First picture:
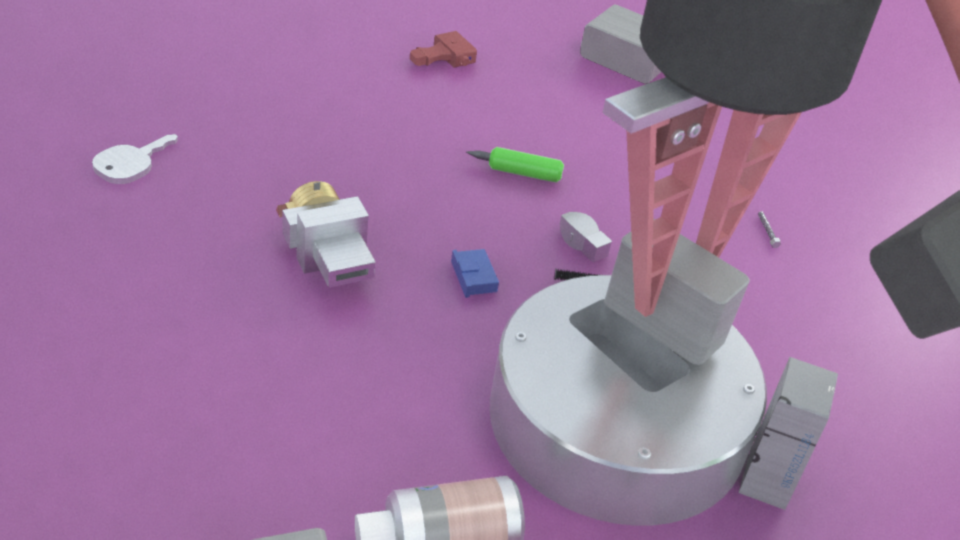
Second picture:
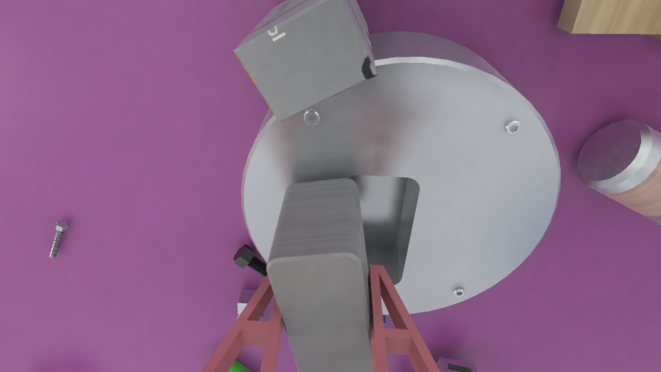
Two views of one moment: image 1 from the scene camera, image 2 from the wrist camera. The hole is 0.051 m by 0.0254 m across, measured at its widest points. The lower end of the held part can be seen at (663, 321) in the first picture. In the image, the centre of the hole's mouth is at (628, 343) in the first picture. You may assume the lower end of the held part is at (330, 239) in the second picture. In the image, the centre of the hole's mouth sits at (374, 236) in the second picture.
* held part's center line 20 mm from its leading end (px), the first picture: (675, 286)
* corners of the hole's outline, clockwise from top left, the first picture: (564, 317), (608, 296), (694, 370), (650, 395)
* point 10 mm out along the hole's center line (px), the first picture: (633, 326)
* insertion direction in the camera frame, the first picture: [-0.12, 0.75, 0.65]
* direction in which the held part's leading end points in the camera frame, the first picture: [-0.14, 0.73, 0.67]
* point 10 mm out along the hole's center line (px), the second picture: (376, 255)
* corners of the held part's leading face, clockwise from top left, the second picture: (285, 185), (354, 177), (368, 286), (311, 290)
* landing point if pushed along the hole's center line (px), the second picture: (331, 227)
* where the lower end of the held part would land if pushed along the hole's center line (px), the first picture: (660, 333)

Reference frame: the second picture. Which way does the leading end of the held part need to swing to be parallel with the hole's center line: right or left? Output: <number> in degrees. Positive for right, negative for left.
0

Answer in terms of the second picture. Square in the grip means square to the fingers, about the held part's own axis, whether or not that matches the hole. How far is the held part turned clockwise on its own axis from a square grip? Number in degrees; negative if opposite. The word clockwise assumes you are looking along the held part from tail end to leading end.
-10

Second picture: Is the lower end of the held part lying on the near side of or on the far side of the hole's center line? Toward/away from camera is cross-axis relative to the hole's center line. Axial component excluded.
near side

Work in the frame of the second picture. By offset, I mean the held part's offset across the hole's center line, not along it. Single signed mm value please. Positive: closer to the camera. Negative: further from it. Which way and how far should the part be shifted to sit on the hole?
-4.1

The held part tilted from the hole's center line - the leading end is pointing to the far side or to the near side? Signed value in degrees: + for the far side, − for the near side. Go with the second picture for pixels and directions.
+2

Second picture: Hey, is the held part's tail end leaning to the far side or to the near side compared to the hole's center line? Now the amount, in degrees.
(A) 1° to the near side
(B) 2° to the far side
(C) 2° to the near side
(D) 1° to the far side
C

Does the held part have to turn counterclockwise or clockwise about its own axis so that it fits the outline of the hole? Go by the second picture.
clockwise

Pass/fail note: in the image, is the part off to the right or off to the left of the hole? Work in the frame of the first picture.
Off to the right
